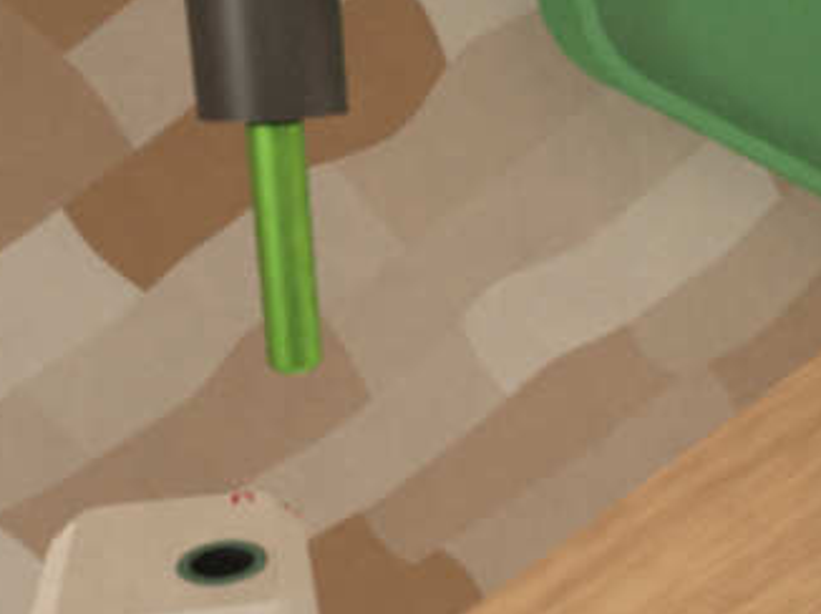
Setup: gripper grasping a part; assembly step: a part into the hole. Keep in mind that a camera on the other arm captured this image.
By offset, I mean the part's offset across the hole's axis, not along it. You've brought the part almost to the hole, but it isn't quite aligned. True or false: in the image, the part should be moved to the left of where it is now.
True

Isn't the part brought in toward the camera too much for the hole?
No

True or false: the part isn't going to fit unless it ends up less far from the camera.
True

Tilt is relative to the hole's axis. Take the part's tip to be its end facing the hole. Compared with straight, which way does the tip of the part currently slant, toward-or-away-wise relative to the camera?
Toward the camera
